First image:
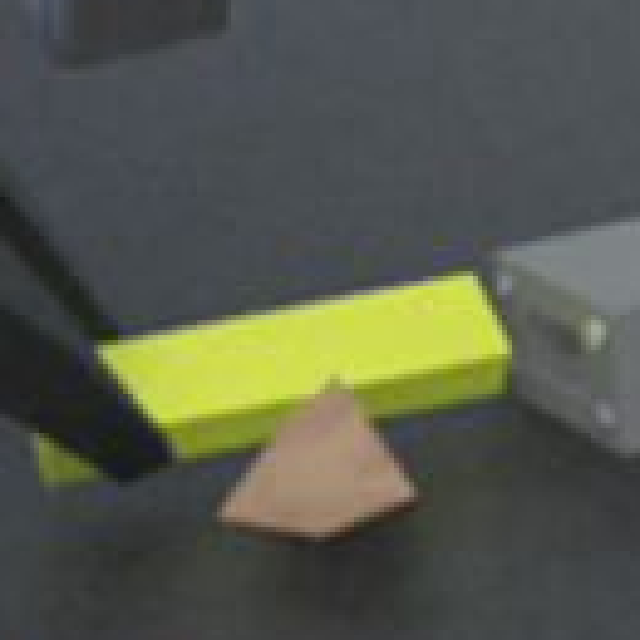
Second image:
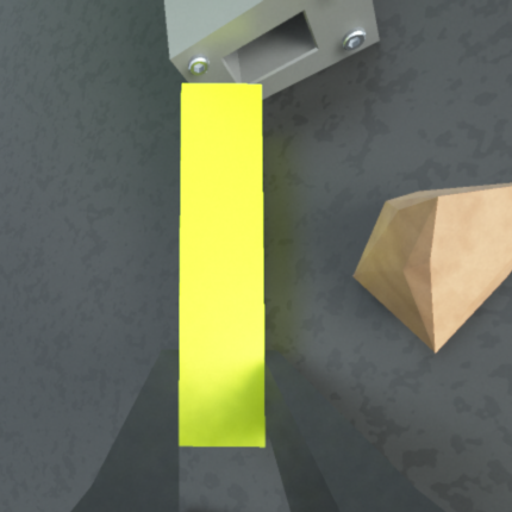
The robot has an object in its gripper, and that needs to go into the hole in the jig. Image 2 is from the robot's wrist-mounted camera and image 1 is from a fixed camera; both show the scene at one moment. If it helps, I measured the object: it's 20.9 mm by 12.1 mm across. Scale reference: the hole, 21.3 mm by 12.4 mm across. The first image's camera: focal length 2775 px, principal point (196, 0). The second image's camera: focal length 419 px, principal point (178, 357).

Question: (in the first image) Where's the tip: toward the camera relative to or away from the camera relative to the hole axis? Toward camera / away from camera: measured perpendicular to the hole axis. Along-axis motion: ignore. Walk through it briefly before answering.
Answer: The first image: tip at (486, 332), hole at (552, 351)
The second image: tip at (219, 100), hole at (269, 54)
Let g be the gap along the axis, d the offset away from the first image's camera, and s the offset downward in the first image
s ≈ -6.7 mm
In the first image it looks 11.7 mm out along the axis: 0.89 g + 0.45 d = 11.7
In the second image it looks -15.0 mm across the axis (right is positive): -0.81 d + 0.59 s = -15.0
Solving: g = 6.3 mm, d = 13.6 mm
Answer: Away
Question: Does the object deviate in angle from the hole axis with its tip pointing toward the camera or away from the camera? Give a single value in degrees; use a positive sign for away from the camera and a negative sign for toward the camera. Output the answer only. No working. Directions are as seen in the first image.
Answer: -6
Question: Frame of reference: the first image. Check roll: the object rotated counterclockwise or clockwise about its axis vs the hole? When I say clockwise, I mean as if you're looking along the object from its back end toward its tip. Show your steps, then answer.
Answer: Across its tip, its midline runs from (468, 294) to (506, 371)
Matched to the hole, that would run from (467, 317) to (507, 347)
So it's rolled about 32° clockwise
Answer: Clockwise
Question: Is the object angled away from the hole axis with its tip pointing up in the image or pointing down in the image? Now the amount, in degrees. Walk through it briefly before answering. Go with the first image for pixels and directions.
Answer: Tip at (486, 332)
50 mm back along its center line: (252, 379)
If it were straight, that would be at (263, 388)
The difference has a component of 10.9 px up in the image
At about 5.13 px/mm, that's 10.9 / 5.13 = 2.1 mm
Its back end leans asin(2.1 / 50) = 2° that way, so its tip points down in the image
Answer: Down, 2 degrees
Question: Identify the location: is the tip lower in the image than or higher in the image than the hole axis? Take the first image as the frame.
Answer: Higher
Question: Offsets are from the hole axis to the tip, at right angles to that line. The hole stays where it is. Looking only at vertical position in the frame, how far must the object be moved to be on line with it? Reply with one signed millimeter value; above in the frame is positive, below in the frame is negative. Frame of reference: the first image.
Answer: -6.7 mm
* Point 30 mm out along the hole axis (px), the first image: (418, 385)
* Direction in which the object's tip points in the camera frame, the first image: [0.95, -0.16, 0.26]
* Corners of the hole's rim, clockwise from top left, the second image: (223, 59), (302, 12), (316, 49), (242, 88)
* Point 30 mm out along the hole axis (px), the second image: (284, 157)
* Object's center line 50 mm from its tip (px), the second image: (219, 275)
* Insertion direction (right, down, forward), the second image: [-0.09, -0.98, 0.16]
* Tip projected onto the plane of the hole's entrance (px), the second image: (216, 80)
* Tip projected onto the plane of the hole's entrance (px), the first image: (513, 325)
